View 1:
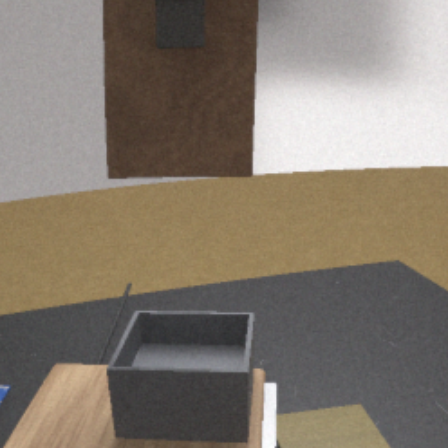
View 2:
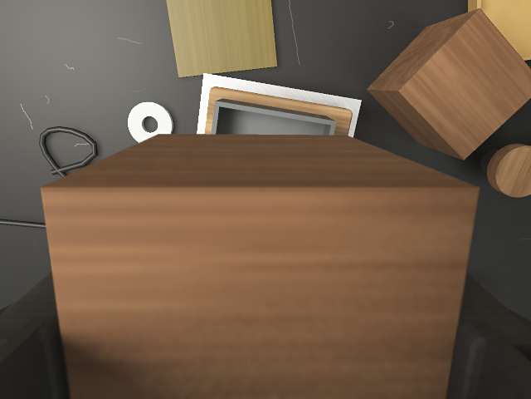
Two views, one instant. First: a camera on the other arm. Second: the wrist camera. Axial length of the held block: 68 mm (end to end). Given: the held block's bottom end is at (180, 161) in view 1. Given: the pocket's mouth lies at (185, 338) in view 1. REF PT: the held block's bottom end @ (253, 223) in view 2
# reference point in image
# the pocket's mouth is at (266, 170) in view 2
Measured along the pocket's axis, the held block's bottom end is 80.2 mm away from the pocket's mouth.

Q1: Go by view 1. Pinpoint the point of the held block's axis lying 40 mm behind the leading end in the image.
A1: (180, 66)

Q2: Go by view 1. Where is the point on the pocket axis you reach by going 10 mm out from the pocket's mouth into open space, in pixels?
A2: (184, 318)

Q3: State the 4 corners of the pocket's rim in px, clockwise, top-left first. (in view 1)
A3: (138, 312), (249, 314), (242, 369), (112, 366)

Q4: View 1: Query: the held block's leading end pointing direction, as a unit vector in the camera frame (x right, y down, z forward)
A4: [-0.03, 0.86, 0.51]

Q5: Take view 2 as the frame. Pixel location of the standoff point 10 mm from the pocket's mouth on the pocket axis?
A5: (266, 175)

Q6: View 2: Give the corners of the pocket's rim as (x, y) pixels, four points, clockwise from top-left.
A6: (219, 106), (331, 125), (309, 229), (205, 213)

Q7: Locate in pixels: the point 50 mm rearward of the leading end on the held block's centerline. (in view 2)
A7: (259, 308)

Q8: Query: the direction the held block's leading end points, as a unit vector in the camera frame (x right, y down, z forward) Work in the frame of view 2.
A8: [-0.05, -0.26, 0.96]

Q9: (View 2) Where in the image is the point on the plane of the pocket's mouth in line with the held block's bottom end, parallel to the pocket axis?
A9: (257, 169)

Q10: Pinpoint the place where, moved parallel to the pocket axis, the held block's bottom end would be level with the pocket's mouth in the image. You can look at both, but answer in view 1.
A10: (187, 334)

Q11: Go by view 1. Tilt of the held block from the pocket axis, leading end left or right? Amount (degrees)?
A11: left, 1 degree

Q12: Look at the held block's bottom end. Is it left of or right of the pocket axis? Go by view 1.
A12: right

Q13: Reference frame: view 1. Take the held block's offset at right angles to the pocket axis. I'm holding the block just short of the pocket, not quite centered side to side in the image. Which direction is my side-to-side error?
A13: Rightward.

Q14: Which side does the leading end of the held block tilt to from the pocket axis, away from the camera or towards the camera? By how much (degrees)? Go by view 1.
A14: away, 3 degrees

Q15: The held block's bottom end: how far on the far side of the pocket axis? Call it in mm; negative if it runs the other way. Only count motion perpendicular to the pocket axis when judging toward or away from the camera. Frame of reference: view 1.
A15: 4

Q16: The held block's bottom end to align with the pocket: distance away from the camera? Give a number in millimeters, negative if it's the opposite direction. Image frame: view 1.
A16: -4

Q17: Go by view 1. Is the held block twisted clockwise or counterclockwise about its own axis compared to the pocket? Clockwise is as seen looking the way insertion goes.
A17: counterclockwise

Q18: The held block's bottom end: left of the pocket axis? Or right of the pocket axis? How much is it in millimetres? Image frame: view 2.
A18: left, 4 mm

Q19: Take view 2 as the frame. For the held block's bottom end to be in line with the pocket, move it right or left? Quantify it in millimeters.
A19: right, 4 mm

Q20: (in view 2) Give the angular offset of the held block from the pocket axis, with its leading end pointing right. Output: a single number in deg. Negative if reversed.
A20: -3

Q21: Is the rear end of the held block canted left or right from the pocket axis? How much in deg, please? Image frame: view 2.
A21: right, 3 degrees
